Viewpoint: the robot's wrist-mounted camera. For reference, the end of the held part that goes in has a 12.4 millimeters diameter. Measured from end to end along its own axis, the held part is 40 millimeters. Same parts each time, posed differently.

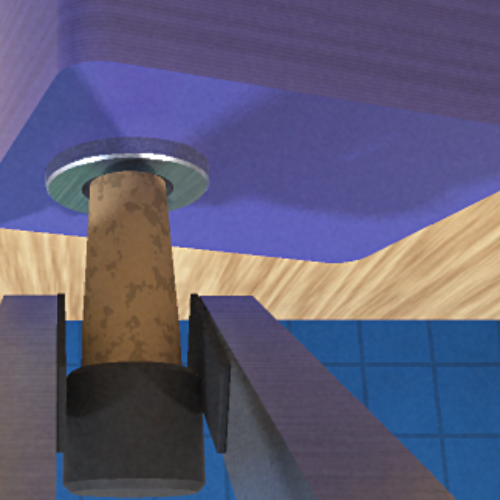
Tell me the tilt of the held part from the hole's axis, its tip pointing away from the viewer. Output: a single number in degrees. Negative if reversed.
0
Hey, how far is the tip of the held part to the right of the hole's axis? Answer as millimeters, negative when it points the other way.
0
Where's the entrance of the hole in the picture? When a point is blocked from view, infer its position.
(127, 189)
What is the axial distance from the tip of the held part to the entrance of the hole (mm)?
2 mm

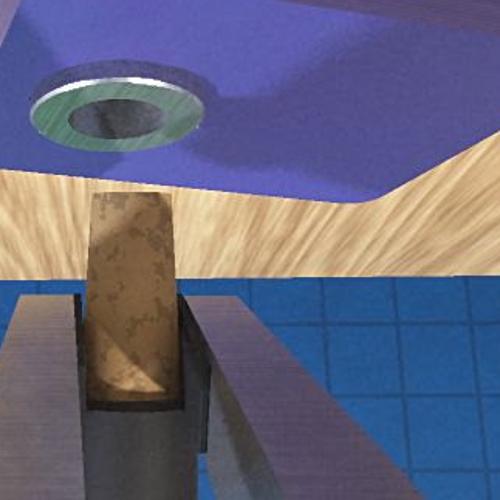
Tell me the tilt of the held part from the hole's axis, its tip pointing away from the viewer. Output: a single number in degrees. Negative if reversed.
-17
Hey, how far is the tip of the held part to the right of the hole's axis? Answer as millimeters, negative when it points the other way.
2
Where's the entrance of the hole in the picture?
(116, 120)
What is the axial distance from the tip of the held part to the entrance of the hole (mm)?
11 mm

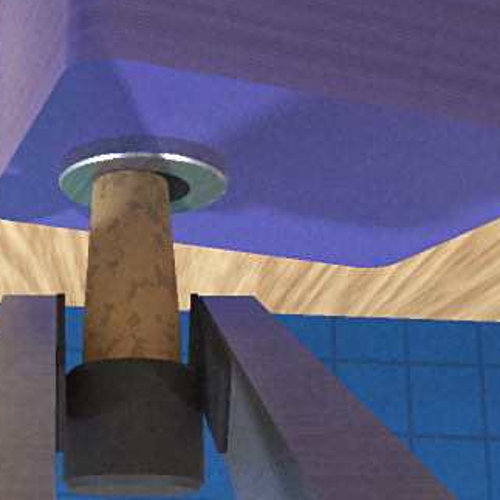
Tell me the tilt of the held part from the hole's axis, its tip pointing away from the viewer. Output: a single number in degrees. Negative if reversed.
2
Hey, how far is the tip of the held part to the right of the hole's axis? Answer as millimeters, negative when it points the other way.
-2
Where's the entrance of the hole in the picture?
(142, 188)
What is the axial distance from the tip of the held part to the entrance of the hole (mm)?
0 mm

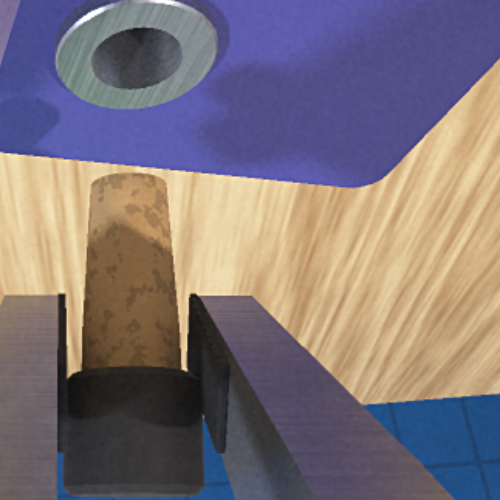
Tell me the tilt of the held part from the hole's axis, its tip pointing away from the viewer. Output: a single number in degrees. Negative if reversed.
-13
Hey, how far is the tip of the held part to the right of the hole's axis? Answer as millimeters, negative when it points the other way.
-3
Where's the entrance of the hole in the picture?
(136, 59)
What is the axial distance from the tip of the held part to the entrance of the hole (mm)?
19 mm

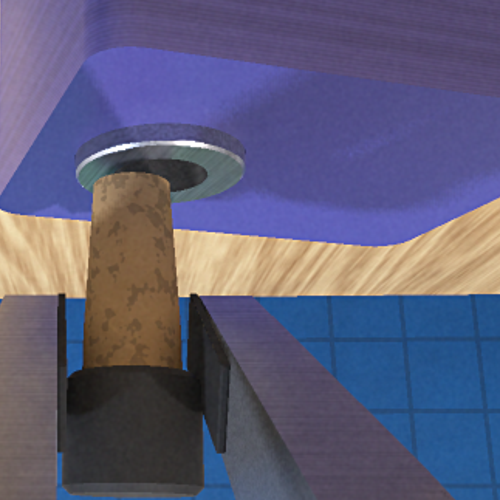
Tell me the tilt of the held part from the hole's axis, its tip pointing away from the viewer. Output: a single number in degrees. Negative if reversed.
0
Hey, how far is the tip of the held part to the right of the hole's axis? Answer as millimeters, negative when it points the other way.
-4
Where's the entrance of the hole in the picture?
(159, 176)
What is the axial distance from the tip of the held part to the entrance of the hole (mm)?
2 mm

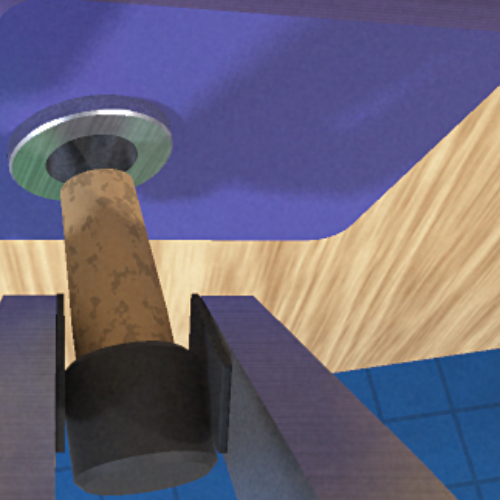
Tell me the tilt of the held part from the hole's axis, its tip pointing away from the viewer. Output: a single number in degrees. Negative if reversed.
0
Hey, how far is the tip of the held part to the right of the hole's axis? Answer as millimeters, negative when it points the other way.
0
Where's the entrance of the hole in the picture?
(91, 160)
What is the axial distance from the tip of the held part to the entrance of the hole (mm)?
5 mm
